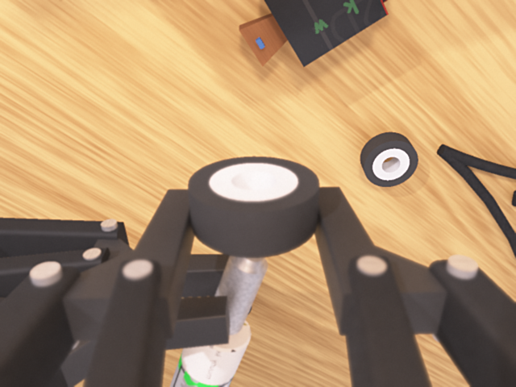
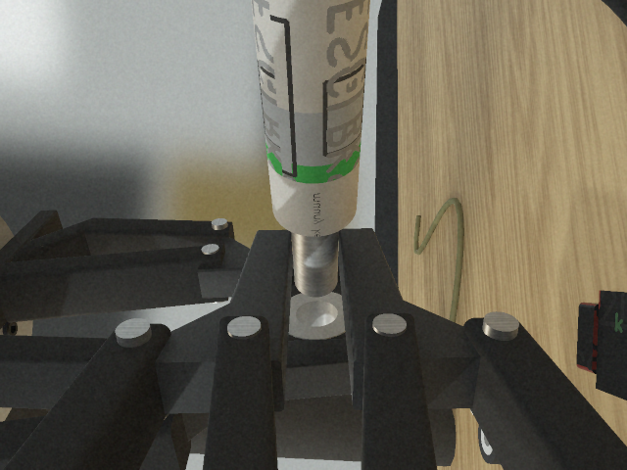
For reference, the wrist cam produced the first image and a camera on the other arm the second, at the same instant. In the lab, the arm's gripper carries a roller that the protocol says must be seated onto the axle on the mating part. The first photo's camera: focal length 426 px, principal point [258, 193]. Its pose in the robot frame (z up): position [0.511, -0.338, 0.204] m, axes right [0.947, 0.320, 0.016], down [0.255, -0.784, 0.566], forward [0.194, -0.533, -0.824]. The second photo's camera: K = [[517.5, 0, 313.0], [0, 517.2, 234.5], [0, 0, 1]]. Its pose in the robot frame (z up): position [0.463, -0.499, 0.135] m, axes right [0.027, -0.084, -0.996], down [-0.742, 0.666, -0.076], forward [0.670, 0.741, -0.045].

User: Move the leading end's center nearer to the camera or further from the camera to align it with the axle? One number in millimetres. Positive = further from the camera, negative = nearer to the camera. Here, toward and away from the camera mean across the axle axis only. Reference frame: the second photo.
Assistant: 2.1
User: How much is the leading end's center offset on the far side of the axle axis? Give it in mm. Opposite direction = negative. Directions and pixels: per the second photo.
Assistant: -2.1
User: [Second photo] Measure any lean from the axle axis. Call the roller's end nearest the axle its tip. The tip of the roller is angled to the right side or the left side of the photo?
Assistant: It is angled to the left side.
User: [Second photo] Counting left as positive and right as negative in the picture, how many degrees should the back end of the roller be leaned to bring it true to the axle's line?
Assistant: 2°
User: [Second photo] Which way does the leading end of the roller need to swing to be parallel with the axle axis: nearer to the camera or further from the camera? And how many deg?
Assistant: nearer, 19°
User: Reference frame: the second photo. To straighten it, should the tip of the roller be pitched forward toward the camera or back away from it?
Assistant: The tip should be pitched forward toward the camera.
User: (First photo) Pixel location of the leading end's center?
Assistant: [254, 223]
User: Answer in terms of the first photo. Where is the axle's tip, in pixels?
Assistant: [251, 254]
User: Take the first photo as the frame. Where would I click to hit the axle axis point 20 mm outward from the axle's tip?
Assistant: [280, 183]
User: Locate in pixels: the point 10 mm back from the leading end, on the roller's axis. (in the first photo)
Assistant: [253, 184]
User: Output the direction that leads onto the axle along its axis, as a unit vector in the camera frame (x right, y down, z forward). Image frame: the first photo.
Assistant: [-0.32, 0.84, 0.45]
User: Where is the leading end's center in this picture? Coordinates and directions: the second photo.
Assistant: [316, 313]
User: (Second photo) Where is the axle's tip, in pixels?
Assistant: [316, 284]
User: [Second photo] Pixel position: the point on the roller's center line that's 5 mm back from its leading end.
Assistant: [317, 329]
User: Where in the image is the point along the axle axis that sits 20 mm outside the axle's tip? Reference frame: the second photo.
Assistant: [316, 331]
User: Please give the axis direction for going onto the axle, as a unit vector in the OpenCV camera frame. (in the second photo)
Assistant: [-0.01, -0.67, -0.74]
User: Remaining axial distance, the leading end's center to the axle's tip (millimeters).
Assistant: 8.3 mm
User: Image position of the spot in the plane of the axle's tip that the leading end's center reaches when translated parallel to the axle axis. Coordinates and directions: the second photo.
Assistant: [316, 292]
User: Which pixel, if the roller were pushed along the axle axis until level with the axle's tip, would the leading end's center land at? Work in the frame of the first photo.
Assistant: [243, 251]
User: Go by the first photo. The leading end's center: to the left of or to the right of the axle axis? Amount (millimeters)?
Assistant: left, 2.1 mm
